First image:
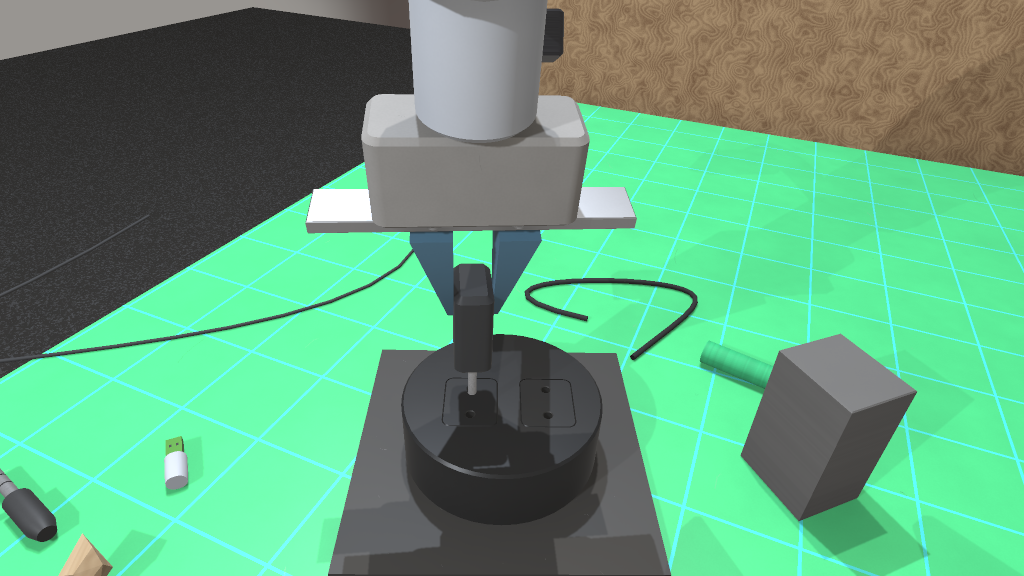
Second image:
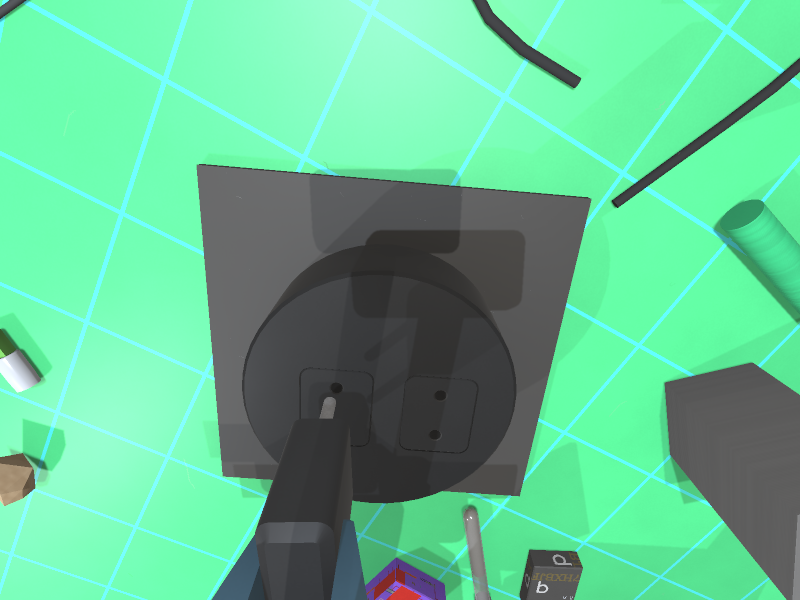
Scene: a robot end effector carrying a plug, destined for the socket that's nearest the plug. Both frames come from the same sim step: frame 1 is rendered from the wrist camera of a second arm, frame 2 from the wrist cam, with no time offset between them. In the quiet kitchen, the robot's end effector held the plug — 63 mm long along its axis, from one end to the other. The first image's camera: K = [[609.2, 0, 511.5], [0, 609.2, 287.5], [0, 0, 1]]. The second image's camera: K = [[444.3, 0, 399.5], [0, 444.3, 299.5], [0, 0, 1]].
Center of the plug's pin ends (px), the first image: [471, 380]
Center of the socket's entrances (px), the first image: [470, 401]
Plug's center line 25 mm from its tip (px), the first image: [471, 342]
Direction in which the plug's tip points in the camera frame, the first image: [-0.05, 0.84, 0.55]
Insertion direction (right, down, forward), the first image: [-0.04, 0.83, 0.56]
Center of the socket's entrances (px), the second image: [335, 408]
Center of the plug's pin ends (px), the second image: [331, 423]
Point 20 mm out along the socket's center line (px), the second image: [328, 442]
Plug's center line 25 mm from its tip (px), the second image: [321, 472]
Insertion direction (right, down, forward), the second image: [0.00, -0.37, 0.93]
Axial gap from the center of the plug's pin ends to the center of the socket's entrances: 12 mm
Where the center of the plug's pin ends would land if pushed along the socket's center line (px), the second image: [336, 403]
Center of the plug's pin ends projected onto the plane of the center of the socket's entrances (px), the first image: [471, 397]

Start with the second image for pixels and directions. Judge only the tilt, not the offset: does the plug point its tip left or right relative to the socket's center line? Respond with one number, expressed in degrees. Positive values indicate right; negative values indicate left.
-1

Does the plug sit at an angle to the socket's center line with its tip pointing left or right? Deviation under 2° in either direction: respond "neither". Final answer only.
neither

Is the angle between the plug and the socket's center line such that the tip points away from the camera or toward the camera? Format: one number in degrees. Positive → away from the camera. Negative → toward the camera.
1

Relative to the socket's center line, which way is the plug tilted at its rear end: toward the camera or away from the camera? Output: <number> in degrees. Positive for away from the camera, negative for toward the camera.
-1

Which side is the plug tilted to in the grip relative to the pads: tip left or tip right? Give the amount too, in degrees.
Left, 1°

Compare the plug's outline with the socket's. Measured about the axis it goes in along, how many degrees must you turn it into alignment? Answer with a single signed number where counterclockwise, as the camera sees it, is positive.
-5 degrees

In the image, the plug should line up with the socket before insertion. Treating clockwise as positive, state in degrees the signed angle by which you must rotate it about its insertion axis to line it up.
+5°

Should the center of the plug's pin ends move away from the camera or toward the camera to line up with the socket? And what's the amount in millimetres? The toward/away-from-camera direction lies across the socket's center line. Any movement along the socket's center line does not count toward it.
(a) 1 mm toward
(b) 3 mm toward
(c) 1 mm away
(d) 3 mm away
d

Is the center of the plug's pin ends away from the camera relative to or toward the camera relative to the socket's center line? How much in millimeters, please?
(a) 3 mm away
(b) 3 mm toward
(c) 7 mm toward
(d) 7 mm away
b
